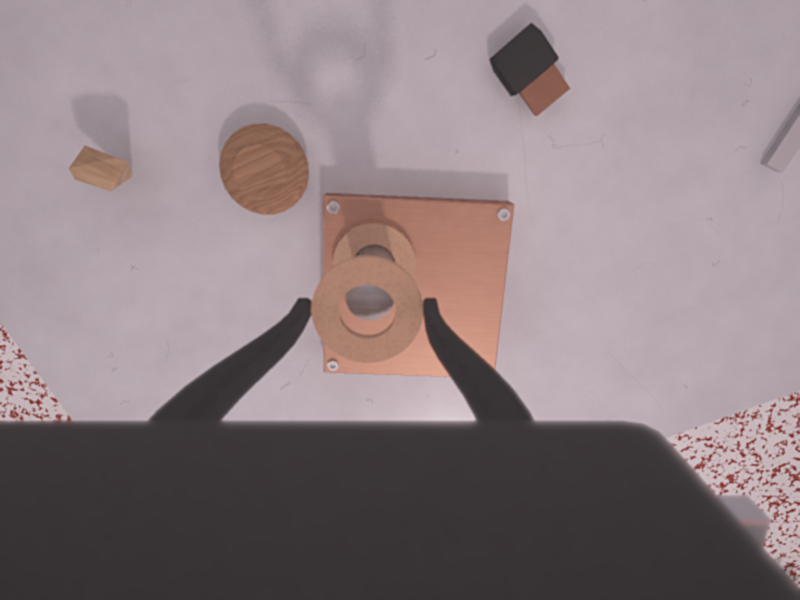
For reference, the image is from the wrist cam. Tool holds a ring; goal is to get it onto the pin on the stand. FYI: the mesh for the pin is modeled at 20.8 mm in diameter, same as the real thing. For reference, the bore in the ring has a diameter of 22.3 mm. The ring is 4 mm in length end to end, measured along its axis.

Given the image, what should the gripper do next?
It's lined up and straight, so slide it straight on.
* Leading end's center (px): (367, 308)
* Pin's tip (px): (369, 297)
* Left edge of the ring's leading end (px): (313, 300)
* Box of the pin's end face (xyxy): [345, 274, 394, 320]
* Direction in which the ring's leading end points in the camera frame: [-0.02, -0.32, 0.95]
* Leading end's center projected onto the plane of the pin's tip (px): (369, 298)
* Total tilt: 0 degrees
